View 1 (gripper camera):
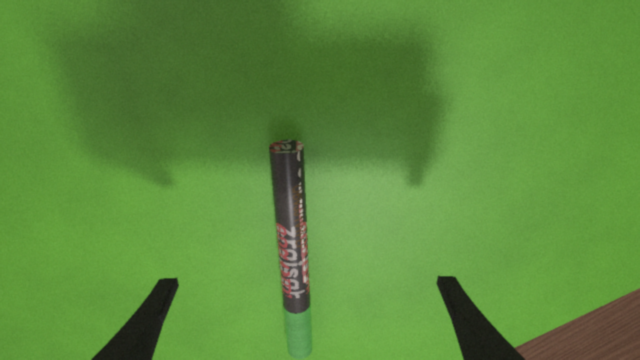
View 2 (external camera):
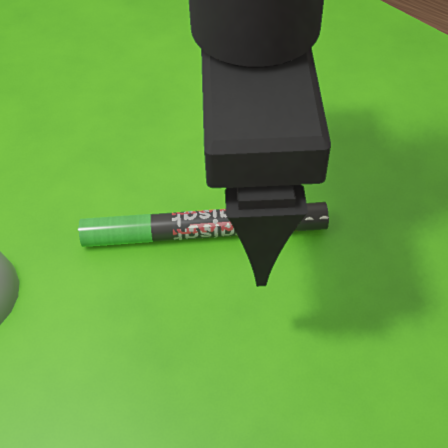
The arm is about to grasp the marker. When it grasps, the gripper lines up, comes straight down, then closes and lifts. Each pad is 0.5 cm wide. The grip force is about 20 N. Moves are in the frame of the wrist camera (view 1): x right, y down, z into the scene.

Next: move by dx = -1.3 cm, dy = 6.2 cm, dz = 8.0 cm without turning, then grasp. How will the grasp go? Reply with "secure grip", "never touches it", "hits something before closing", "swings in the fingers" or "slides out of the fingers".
secure grip

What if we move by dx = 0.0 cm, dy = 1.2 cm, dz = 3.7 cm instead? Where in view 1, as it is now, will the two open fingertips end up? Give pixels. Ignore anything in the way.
[205, 286] and [414, 284]

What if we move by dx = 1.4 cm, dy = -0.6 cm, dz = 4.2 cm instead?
[234, 248] and [439, 247]

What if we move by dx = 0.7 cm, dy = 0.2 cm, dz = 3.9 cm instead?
[219, 265] and [427, 264]

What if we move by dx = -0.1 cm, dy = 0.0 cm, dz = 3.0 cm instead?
[198, 265] and [415, 263]

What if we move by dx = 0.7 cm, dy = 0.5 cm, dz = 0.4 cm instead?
[198, 289] and [449, 287]

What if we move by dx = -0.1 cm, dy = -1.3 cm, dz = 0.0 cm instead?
[174, 250] and [433, 248]

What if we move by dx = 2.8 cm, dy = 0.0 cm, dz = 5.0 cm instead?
[263, 257] and [459, 255]
